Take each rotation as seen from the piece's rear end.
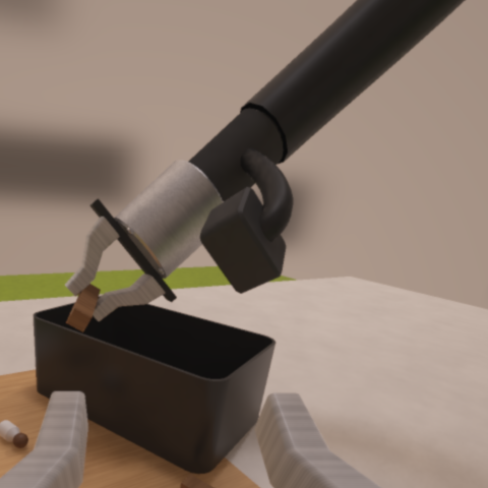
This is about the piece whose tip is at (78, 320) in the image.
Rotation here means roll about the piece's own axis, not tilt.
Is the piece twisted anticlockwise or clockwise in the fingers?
Clockwise
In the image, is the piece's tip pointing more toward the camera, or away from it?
Toward
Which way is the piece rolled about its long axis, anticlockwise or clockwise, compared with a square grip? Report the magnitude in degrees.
Clockwise, 19°
